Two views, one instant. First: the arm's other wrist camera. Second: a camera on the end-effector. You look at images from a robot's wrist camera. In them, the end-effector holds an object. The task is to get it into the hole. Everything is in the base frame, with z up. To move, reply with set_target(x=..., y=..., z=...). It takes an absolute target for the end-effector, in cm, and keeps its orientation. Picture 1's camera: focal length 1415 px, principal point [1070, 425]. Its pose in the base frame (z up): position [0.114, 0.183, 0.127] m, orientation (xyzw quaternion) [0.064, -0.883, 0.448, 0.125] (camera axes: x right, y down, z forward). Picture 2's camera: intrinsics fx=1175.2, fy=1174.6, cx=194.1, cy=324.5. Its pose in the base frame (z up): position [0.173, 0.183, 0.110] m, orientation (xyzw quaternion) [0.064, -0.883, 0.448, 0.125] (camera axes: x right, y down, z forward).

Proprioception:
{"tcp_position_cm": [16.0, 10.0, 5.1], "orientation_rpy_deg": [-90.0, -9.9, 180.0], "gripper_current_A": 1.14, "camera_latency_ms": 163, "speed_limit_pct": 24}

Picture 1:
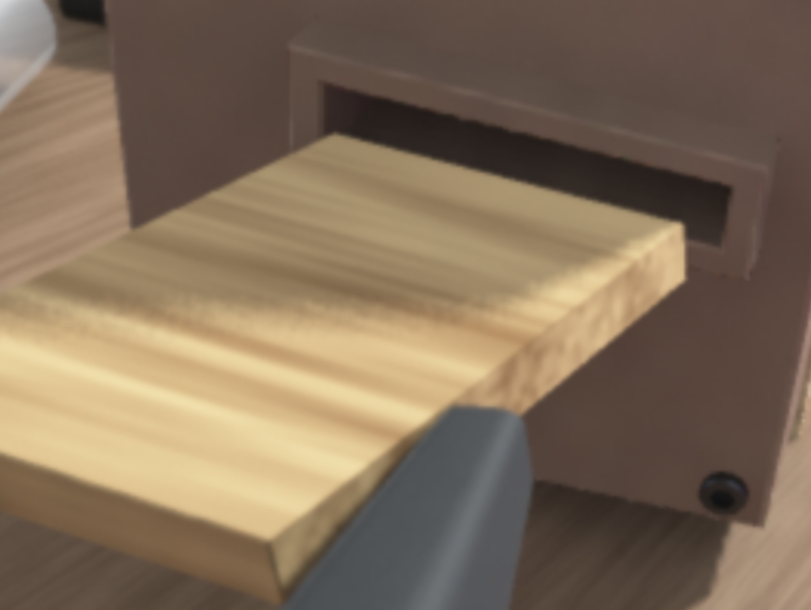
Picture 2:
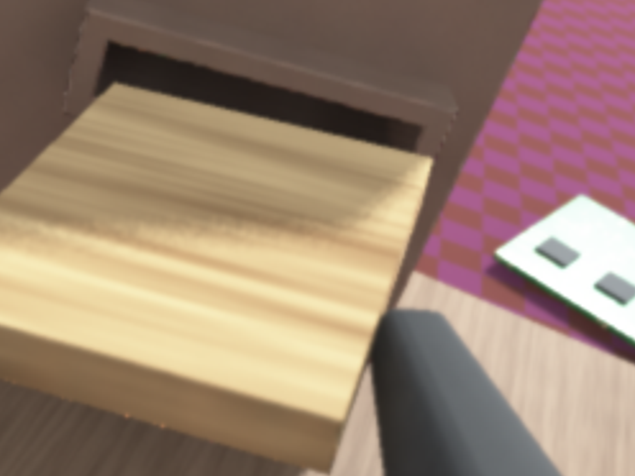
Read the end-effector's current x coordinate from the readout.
16.0
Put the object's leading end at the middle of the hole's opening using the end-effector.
set_target(x=16.0, y=9.3, z=5.1)
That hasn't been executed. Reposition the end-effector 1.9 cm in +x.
set_target(x=17.9, y=10.0, z=5.1)
